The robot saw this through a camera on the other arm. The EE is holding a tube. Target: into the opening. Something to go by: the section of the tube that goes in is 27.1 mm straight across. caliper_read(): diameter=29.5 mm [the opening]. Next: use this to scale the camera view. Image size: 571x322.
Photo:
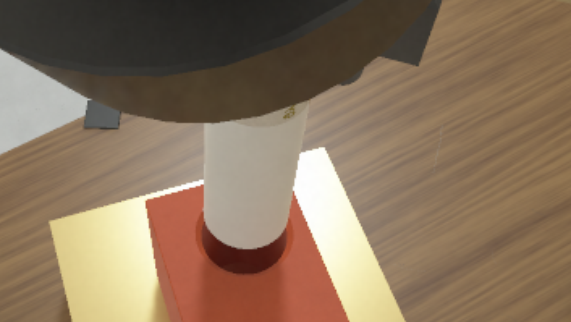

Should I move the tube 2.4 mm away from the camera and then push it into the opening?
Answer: No. Swing the tube's top 4 deg towards the camera, pivoting on its leading end. Then make that move, and push it straight in.

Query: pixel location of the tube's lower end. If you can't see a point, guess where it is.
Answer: [245, 213]

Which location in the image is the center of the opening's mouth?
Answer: [244, 232]

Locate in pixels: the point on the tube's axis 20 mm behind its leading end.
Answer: [249, 178]

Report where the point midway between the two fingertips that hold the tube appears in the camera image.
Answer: [267, 27]

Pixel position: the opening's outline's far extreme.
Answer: [246, 195]

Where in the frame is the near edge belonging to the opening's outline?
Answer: [241, 272]

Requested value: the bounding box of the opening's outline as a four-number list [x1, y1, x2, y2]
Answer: [201, 195, 287, 271]

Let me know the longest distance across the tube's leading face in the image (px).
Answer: 76

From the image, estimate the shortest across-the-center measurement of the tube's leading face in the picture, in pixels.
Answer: 64

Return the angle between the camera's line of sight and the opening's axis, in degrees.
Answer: 27

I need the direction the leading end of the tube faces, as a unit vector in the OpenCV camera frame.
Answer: [0.04, 0.57, 0.82]

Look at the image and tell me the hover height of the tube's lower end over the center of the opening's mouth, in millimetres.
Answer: 17.9

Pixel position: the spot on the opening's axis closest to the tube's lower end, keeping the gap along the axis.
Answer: [245, 207]

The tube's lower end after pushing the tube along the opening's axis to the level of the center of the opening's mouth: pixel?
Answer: [243, 238]
